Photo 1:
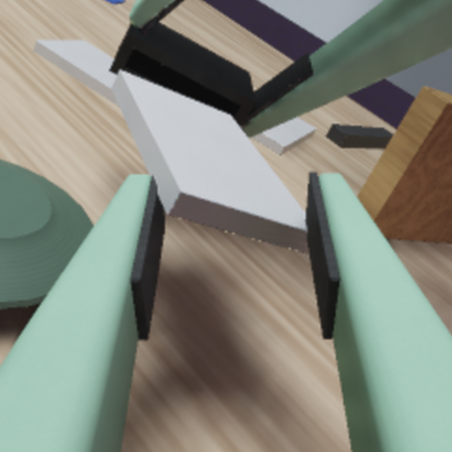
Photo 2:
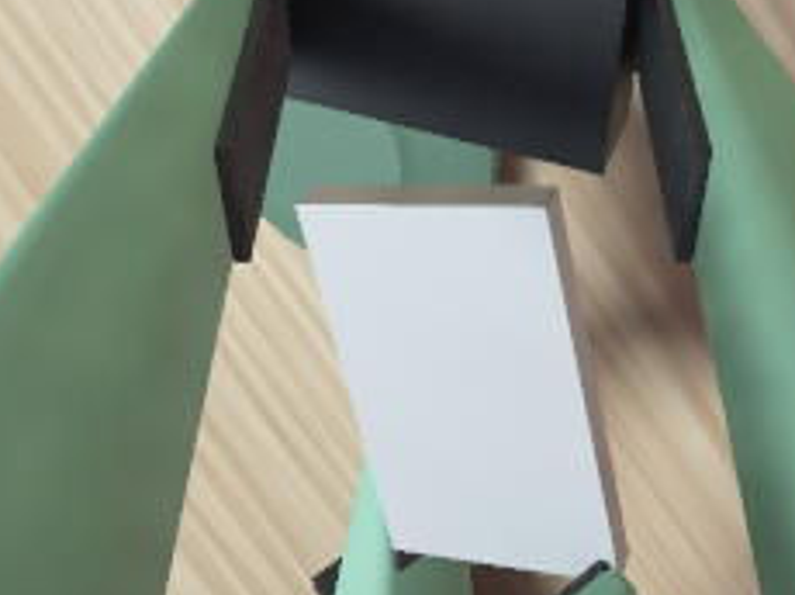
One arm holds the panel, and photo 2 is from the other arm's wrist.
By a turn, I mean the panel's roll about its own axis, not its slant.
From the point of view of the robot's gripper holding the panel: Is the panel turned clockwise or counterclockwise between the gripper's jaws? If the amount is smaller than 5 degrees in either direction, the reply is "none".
Clockwise
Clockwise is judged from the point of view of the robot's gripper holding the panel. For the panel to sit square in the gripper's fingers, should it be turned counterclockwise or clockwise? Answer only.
Counterclockwise
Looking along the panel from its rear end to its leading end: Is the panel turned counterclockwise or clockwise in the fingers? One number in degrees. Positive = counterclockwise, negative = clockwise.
-31
